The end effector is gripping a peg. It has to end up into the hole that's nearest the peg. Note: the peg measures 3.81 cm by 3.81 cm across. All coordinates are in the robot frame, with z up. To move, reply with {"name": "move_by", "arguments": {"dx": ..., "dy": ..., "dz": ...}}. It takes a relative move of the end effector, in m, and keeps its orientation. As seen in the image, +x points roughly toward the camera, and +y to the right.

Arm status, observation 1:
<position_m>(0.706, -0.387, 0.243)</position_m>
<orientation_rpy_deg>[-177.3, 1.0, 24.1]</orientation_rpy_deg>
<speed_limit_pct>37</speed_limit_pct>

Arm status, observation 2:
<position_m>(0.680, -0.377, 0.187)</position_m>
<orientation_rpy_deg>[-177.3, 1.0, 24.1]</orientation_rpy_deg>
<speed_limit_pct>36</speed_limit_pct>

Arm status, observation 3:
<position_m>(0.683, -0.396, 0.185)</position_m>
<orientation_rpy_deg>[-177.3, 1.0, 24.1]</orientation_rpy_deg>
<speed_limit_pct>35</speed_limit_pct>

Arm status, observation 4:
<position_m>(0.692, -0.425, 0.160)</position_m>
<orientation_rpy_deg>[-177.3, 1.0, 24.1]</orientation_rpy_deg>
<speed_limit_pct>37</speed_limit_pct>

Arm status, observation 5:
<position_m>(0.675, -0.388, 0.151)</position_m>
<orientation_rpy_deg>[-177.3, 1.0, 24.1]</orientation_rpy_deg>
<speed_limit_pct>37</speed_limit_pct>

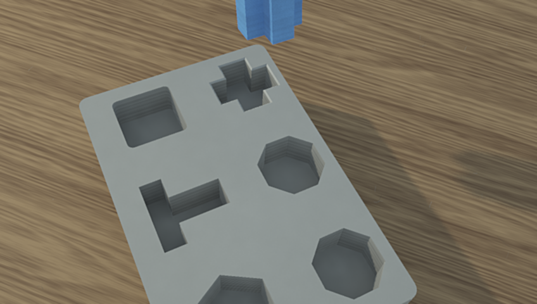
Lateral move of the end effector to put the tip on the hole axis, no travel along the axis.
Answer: {"name": "move_by", "arguments": {"dx": 0.011, "dy": -0.016, "dz": 0.000}}
